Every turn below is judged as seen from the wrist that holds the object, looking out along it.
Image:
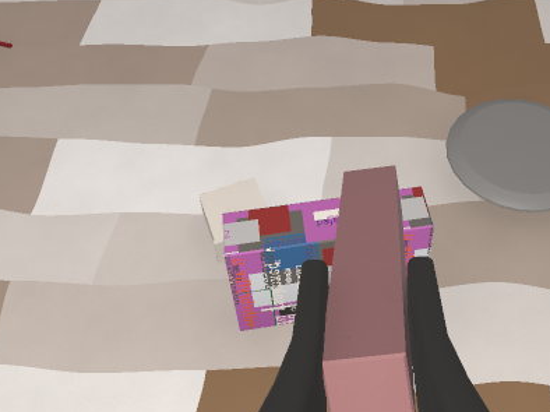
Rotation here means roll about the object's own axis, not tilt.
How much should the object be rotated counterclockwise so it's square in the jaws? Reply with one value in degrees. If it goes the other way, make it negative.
-6.5
